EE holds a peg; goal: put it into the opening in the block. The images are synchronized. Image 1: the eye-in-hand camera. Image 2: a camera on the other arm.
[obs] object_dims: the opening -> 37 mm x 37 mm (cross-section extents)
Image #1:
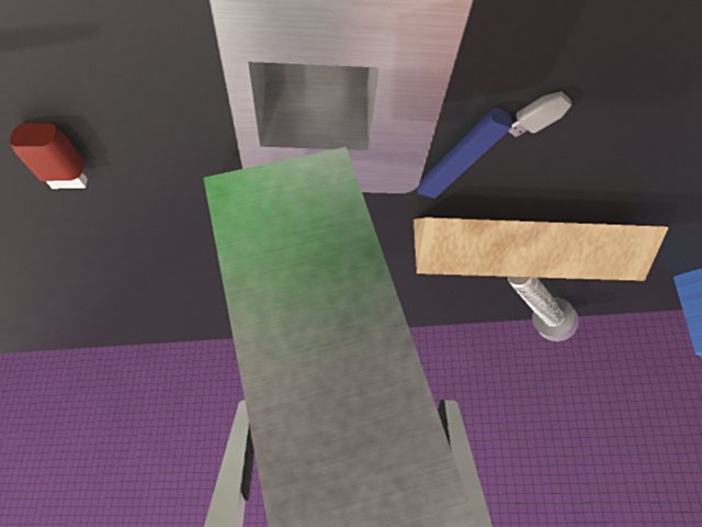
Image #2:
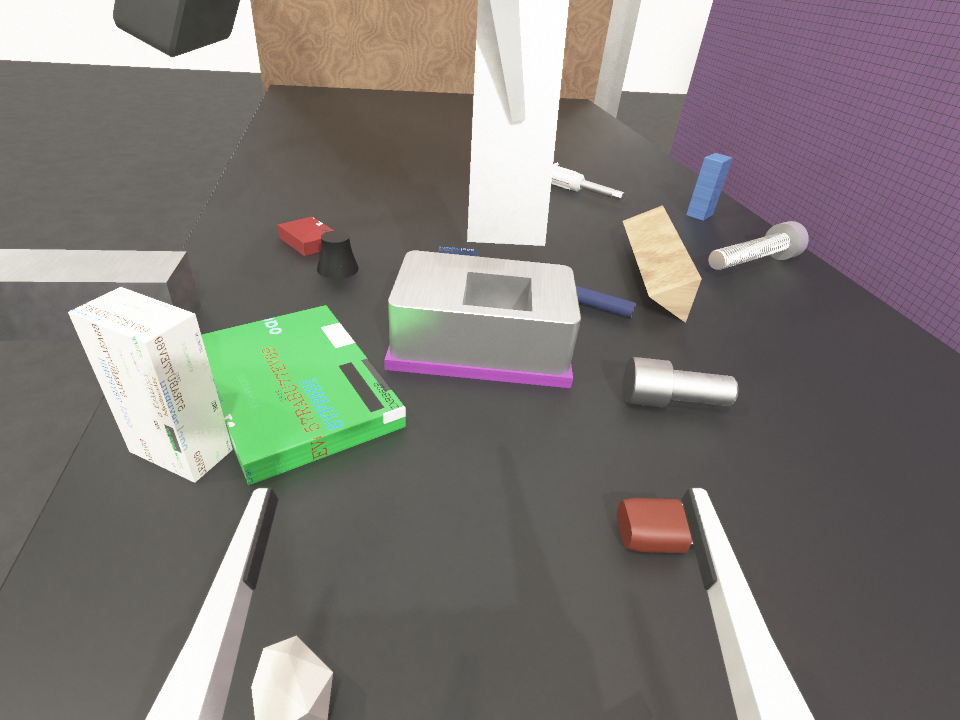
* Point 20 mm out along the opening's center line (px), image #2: (502, 257)
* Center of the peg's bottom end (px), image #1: (283, 203)
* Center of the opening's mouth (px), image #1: (314, 110)
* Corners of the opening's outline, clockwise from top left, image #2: (467, 271), (531, 278), (532, 311), (462, 304)
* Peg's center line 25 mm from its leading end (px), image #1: (303, 279)
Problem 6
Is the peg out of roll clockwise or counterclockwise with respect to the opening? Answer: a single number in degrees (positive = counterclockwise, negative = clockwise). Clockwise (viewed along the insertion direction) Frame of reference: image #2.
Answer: 3
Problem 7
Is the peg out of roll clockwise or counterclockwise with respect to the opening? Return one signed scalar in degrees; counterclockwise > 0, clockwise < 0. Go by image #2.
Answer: 3
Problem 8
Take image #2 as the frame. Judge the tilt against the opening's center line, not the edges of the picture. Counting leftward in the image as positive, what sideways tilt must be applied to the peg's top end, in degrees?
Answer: -3°
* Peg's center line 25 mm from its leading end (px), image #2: (507, 185)
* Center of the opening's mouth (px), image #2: (498, 290)
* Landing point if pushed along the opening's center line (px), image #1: (289, 108)
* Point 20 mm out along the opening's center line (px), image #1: (312, 162)
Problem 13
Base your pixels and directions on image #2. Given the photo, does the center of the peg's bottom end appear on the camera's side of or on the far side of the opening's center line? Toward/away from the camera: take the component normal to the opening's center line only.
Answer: Camera's side
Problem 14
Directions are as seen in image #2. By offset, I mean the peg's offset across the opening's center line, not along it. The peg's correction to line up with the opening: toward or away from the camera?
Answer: Away
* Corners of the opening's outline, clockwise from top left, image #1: (247, 61), (379, 67), (367, 150), (260, 146)
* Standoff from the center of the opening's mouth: 3.48 cm
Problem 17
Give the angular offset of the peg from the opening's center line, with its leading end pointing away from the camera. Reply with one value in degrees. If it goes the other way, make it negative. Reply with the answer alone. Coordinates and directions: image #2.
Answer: -15
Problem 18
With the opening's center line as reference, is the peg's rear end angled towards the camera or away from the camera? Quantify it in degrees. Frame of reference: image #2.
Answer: 15° away
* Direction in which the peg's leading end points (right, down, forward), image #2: [-0.05, 0.93, 0.37]
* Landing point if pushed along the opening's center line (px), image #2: (497, 297)
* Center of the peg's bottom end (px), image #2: (504, 237)
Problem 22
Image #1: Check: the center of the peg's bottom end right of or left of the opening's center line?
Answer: Left
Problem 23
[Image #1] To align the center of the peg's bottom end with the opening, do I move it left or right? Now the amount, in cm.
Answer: 0.76 cm right
